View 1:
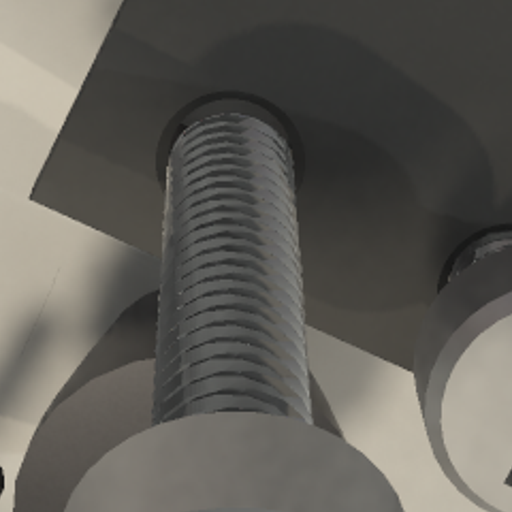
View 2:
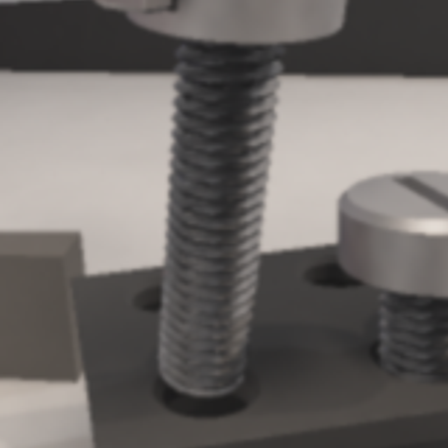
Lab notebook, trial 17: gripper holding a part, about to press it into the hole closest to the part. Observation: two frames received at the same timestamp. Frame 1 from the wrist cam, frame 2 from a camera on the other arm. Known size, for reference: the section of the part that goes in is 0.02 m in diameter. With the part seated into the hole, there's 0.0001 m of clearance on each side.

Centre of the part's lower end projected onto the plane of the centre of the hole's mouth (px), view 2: (202, 384)
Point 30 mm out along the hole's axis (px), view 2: (198, 264)

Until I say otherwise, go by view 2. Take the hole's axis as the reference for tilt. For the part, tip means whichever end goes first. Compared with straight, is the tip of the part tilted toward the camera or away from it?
The tip is tilted 9° away from the camera.

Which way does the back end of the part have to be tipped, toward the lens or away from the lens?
Away from the lens
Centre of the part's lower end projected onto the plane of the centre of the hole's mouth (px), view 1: (230, 155)
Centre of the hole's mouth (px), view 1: (230, 162)
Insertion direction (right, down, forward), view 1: [0.00, -0.22, 0.98]

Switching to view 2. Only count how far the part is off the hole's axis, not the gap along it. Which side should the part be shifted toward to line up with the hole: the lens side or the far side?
the lens side

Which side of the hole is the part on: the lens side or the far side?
the far side
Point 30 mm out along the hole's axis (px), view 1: (229, 235)
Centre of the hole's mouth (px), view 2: (206, 387)
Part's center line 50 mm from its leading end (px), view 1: (232, 368)
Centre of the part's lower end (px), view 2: (201, 369)
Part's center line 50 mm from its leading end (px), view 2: (219, 167)
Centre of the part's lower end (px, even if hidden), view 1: (230, 163)
